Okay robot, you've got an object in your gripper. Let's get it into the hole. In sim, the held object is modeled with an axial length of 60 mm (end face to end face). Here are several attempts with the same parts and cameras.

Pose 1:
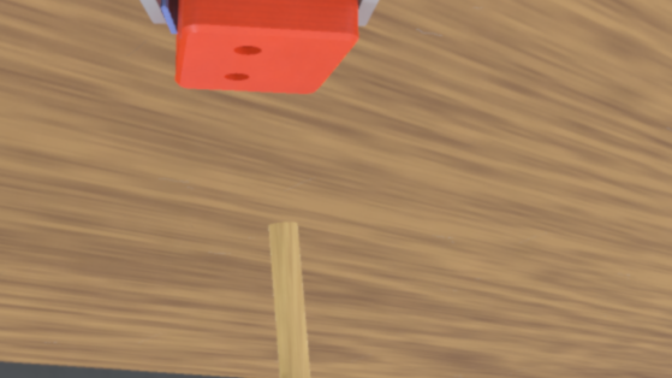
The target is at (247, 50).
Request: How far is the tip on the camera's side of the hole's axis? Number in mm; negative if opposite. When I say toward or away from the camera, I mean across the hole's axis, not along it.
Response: 1.2
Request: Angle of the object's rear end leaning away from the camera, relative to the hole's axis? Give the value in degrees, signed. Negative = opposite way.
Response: -3.2
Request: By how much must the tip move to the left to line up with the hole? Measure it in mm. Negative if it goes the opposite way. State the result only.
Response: 7.0
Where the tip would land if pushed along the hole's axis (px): (282, 48)
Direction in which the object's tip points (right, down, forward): [-0.07, -0.96, 0.26]
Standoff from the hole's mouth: 34.5 mm

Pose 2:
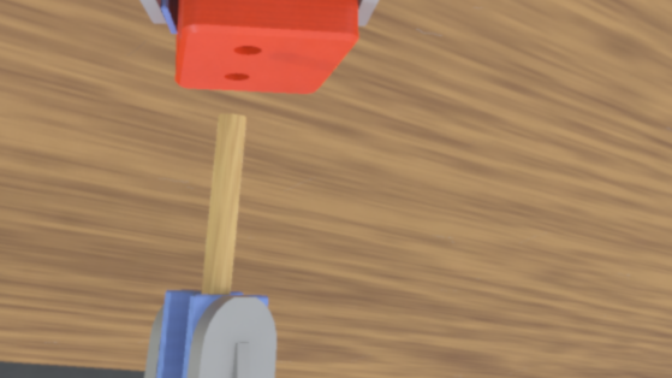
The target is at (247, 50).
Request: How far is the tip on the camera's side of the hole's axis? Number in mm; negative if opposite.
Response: 1.0
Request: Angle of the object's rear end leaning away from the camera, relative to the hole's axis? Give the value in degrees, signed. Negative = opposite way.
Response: 4.3
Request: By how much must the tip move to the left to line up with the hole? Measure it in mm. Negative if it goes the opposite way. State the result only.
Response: -2.8
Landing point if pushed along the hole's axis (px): (233, 48)
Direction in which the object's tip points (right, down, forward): [0.09, -0.99, 0.14]
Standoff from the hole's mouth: 13.7 mm

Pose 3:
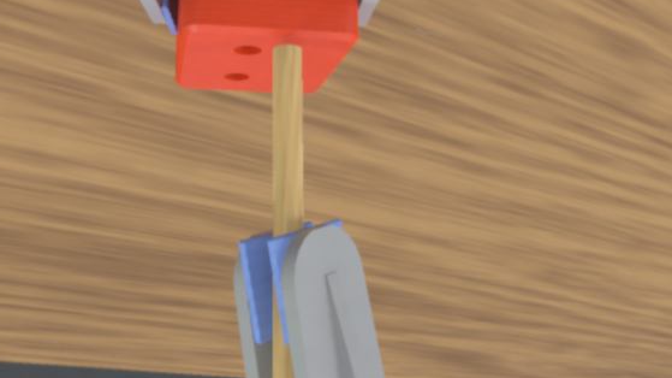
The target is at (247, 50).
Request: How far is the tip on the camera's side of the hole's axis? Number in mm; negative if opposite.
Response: 7.7
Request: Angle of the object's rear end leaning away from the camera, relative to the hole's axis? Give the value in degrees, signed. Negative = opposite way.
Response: 0.5
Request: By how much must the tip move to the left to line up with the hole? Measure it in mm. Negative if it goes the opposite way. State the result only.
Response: 7.6
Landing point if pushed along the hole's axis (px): (287, 37)
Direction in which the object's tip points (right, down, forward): [0.00, -0.98, 0.20]
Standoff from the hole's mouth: 2.4 mm

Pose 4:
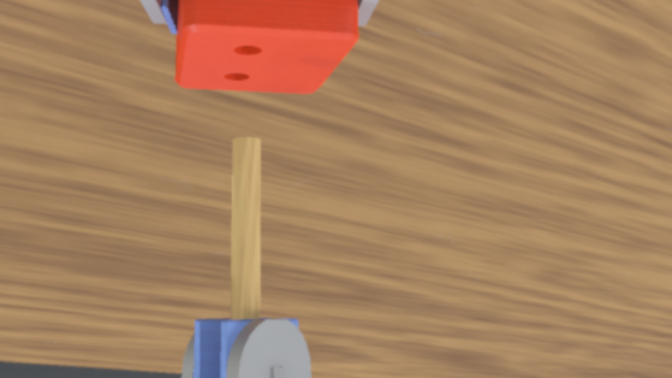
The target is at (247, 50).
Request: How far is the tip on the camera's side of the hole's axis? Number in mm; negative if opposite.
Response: 0.0
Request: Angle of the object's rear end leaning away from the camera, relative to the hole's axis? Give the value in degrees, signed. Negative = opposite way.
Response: 0.0
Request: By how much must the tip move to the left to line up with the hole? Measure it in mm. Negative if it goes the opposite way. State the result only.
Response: 0.0
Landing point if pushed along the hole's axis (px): (247, 50)
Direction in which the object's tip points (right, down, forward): [0.01, -0.98, 0.21]
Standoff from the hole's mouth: 18.1 mm

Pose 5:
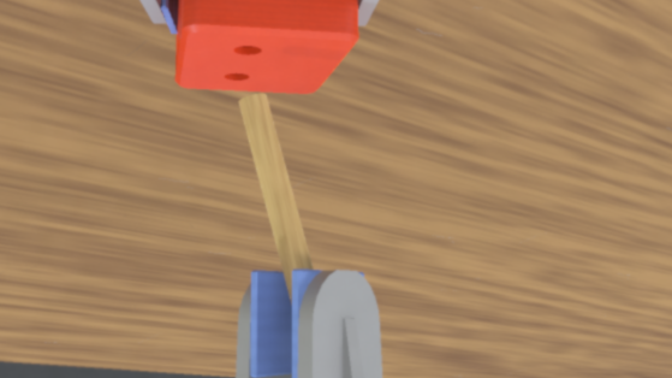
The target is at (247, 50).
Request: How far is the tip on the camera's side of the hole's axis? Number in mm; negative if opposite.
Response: 3.9
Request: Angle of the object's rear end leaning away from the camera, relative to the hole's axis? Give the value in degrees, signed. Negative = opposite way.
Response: -0.8
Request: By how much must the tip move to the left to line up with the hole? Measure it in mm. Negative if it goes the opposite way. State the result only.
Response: 1.0
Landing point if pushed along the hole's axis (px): (253, 43)
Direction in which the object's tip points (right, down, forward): [-0.25, -0.94, 0.21]
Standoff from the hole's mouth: 10.9 mm

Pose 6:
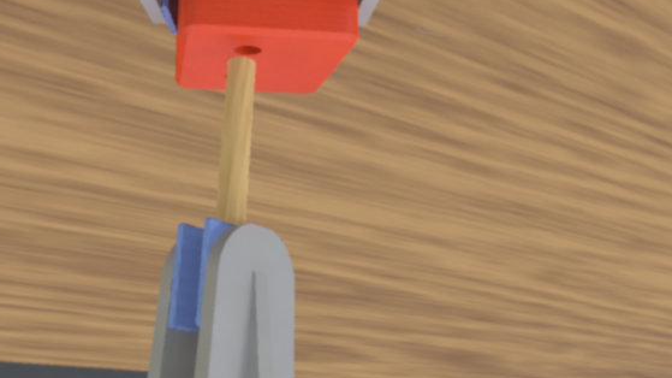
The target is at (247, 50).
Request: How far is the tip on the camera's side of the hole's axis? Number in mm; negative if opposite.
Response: 1.4
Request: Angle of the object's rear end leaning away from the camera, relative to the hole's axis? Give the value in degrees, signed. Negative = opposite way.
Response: -8.6
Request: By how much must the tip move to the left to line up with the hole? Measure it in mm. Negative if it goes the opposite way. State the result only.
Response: -1.1
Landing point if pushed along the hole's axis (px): (242, 48)
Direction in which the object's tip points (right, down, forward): [0.06, -0.93, 0.35]
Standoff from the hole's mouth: 3.1 mm

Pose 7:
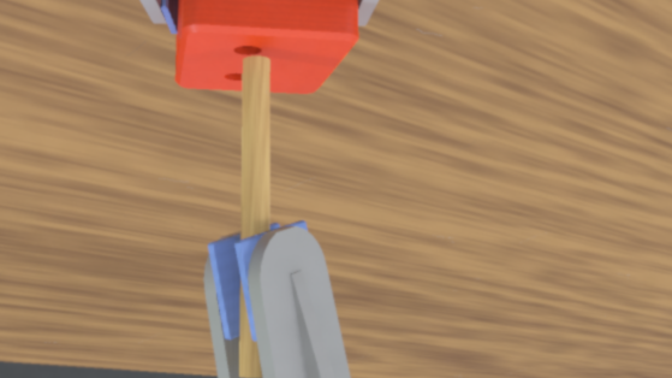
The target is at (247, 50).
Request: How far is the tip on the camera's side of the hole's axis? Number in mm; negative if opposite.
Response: 0.2
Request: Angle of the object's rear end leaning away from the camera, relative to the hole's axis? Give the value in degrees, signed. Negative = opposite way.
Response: 0.0
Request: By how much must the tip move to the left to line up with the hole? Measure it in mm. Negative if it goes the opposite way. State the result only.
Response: 1.7
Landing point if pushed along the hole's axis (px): (256, 50)
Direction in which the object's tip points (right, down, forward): [0.01, -0.98, 0.21]
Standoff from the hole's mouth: 2.1 mm

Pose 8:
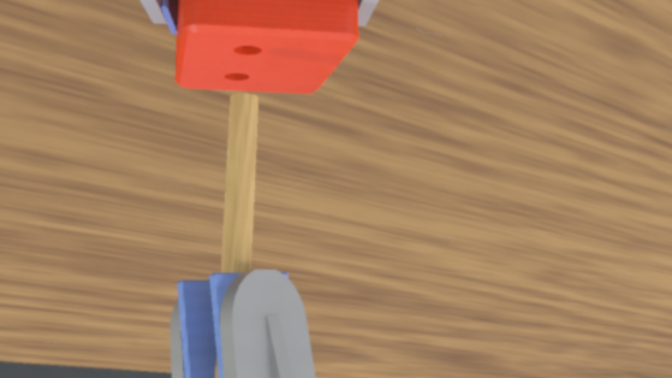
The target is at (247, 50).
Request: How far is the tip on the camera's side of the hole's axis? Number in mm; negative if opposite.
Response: 2.7
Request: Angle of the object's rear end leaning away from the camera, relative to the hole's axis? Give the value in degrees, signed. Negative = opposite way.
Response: -2.3
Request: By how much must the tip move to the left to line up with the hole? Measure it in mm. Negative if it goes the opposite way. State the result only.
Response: -0.5
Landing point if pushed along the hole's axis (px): (245, 46)
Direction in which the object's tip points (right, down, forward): [0.04, -0.97, 0.25]
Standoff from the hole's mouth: 10.4 mm
